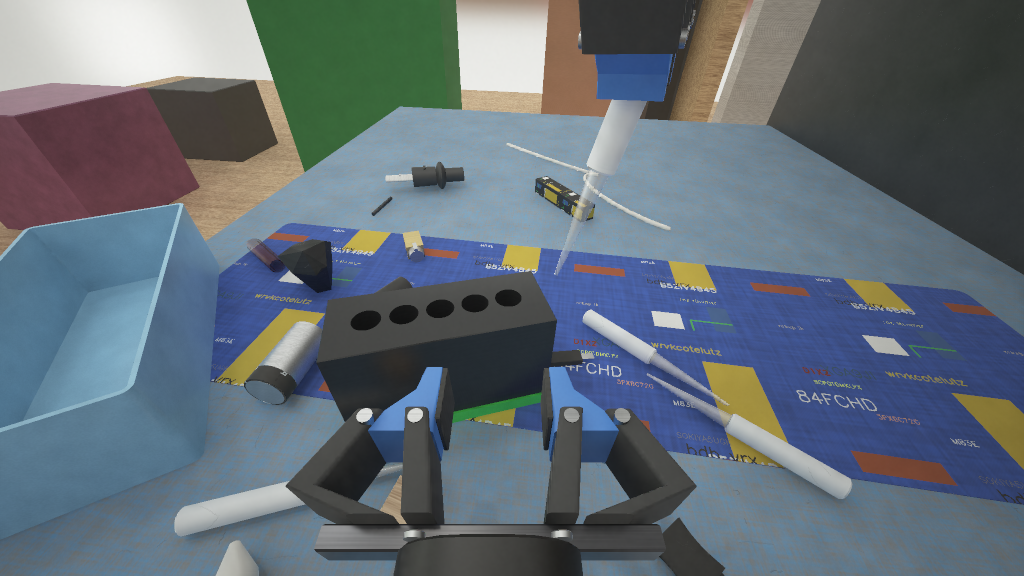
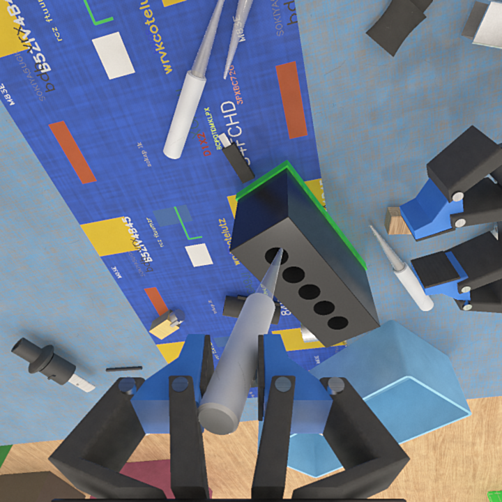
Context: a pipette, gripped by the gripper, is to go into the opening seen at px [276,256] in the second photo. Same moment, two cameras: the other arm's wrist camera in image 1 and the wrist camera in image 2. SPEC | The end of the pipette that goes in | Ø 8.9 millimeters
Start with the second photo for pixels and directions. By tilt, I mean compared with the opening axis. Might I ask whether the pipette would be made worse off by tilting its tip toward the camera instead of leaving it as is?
No

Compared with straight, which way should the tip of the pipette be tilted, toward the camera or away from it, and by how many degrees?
Toward the camera, 12°

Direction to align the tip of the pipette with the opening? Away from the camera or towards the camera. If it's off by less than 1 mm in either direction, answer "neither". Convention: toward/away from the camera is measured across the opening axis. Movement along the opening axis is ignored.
Away

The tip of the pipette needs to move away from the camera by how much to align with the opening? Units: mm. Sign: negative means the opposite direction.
26
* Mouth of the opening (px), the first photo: (508, 297)
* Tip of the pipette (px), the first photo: (556, 274)
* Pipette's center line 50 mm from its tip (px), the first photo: (596, 178)
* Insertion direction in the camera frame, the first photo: [-0.03, 0.78, 0.63]
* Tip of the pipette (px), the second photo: (281, 249)
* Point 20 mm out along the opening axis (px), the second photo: (276, 277)
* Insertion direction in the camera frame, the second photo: [0.06, -0.62, 0.78]
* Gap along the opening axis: 26 mm
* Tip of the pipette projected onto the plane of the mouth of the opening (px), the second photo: (281, 222)
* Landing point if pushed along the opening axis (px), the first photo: (551, 312)

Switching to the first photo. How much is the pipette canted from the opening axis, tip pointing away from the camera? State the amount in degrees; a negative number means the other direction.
-6

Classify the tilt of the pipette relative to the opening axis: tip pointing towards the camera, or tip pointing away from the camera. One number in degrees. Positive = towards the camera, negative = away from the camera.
6
